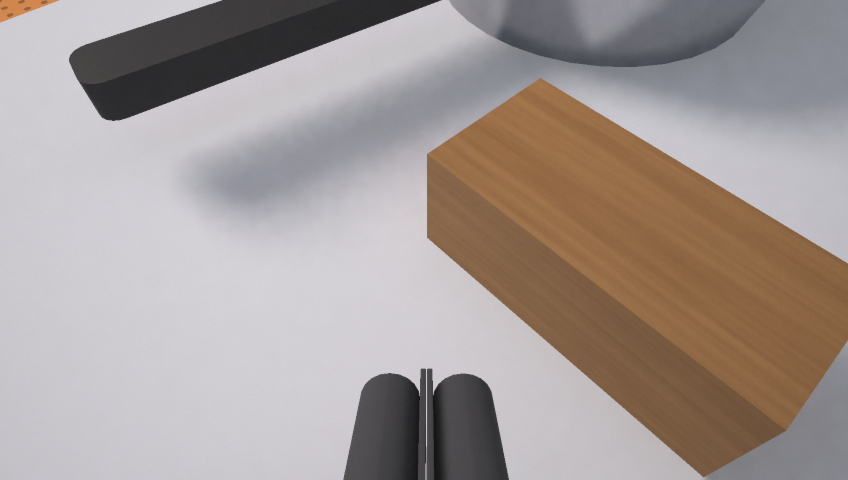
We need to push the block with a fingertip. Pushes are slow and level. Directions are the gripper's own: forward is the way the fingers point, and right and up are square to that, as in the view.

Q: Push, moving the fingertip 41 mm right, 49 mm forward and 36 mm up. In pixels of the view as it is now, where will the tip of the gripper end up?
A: (578, 192)

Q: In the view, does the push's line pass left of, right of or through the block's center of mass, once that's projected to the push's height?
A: Left of it

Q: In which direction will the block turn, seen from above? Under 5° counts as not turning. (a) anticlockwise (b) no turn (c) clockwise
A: c
